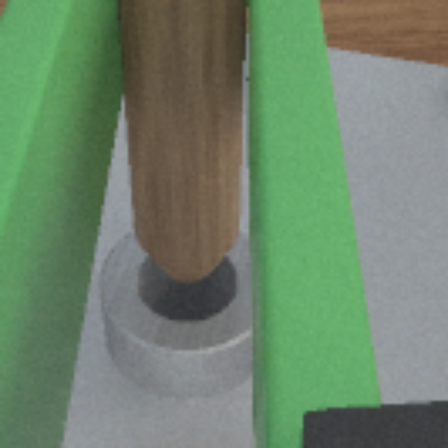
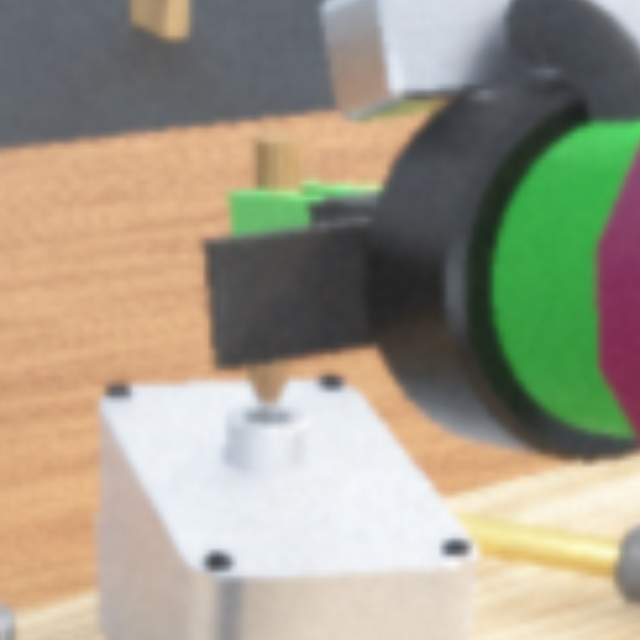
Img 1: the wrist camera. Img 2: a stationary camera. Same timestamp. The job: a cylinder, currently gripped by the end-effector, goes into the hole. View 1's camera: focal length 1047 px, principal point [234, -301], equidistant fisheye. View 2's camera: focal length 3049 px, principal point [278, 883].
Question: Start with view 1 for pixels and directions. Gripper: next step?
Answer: It's lined up and straight, so push it straight in.
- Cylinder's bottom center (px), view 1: [187, 262]
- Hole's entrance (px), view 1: [187, 280]
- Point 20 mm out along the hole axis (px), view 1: [183, 155]
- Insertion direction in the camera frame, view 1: [-0.01, 0.91, 0.41]
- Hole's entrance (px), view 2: [266, 416]
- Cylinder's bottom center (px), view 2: [267, 401]
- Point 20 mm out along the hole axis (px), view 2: [270, 325]
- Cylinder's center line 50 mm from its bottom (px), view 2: [278, 168]
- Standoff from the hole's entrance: 3.4 mm
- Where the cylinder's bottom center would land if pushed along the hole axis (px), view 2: [266, 416]
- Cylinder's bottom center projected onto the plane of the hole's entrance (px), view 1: [188, 280]
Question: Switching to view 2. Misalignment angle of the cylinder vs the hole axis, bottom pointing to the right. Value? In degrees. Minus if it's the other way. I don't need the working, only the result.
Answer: 0
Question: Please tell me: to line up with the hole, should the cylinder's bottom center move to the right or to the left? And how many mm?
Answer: Left, 0.1 mm
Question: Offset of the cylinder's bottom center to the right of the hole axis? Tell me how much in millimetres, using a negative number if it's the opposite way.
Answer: 0.1
